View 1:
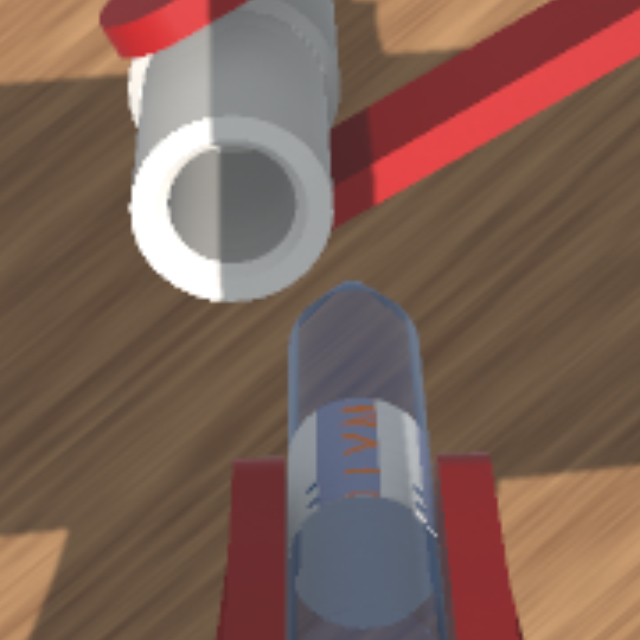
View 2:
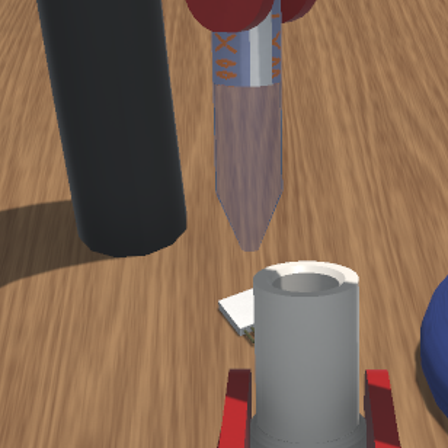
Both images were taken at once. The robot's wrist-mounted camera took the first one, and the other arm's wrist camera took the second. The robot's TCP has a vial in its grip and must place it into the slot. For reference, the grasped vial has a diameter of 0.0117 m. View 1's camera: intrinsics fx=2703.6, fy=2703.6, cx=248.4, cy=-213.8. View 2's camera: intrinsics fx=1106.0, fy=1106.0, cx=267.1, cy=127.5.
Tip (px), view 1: (351, 294)
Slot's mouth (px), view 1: (231, 209)
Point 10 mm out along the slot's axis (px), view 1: (231, 256)
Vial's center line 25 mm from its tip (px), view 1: (357, 430)
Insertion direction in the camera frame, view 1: [0.00, -0.28, 0.96]
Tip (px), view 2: (250, 249)
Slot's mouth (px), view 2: (305, 278)
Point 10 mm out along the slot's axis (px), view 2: (305, 226)
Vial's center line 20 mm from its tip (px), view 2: (248, 138)
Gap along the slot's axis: 8 mm
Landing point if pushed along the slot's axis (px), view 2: (251, 292)
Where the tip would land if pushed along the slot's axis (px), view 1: (348, 255)

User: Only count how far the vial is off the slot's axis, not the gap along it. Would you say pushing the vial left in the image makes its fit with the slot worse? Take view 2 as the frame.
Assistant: Yes

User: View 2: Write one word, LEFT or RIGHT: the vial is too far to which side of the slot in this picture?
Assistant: LEFT

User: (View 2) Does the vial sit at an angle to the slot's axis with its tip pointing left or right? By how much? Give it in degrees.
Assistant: 0°

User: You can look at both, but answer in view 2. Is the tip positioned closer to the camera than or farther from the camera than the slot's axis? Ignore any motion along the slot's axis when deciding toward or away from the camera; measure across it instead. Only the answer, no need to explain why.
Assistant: Closer

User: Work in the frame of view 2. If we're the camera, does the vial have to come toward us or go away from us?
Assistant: away from us

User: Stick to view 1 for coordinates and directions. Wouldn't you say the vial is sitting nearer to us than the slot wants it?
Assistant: No

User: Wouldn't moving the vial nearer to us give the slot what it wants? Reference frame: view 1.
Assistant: Yes
